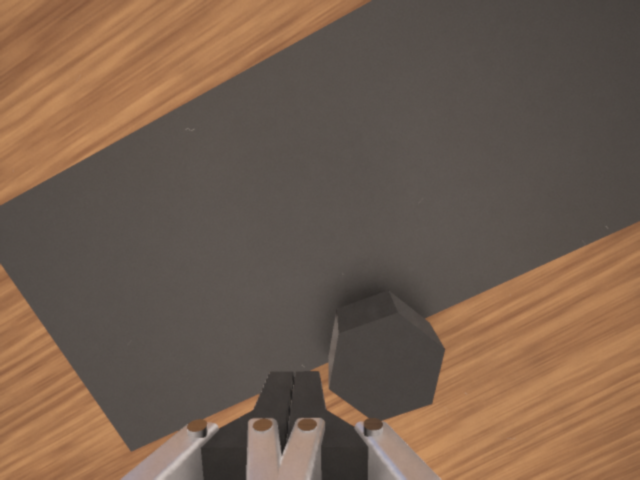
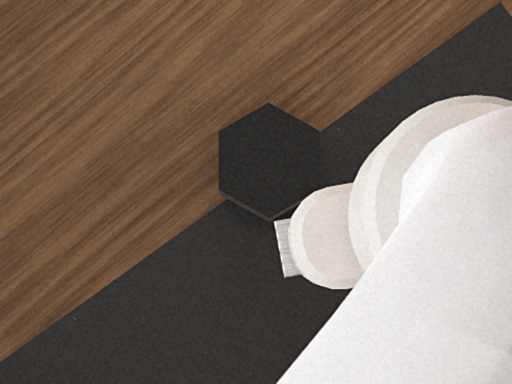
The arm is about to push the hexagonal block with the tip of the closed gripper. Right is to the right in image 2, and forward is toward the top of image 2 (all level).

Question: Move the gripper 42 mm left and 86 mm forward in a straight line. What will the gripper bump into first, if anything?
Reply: Nothing
